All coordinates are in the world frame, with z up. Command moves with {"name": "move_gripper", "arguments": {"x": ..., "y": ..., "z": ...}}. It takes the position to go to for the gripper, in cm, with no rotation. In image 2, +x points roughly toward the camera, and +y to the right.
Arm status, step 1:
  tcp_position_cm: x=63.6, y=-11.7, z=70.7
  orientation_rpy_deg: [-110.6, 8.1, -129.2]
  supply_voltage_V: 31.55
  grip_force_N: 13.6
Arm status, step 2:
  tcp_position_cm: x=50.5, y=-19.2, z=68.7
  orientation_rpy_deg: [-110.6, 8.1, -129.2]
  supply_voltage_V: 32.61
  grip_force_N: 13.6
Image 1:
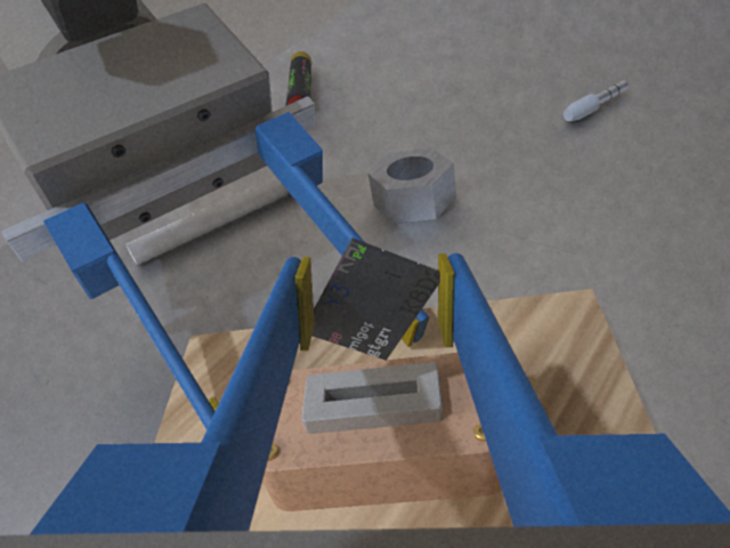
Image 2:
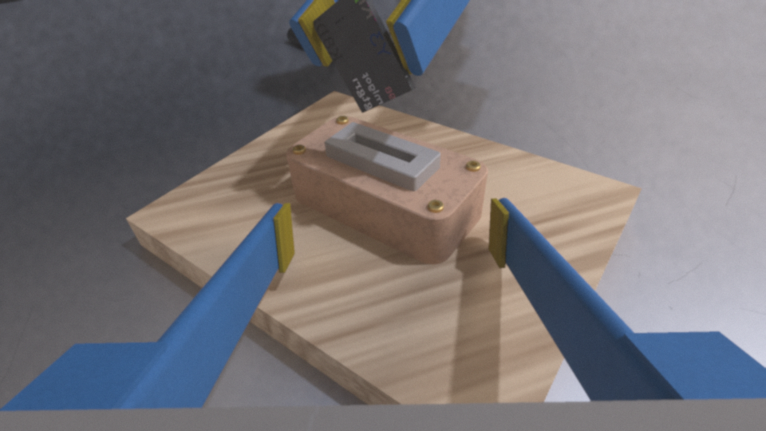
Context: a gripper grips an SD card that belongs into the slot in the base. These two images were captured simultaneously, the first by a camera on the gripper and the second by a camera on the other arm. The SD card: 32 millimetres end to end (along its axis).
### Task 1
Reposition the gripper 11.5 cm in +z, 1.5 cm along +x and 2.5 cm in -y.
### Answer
{"name": "move_gripper", "arguments": {"x": 52.0, "y": -21.7, "z": 80.2}}
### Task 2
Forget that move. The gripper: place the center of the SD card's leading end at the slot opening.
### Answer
{"name": "move_gripper", "arguments": {"x": 50.2, "y": -19.5, "z": 66.8}}
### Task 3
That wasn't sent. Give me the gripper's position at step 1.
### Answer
x=63.6, y=-11.7, z=70.7
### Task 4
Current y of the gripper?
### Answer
-19.2 cm
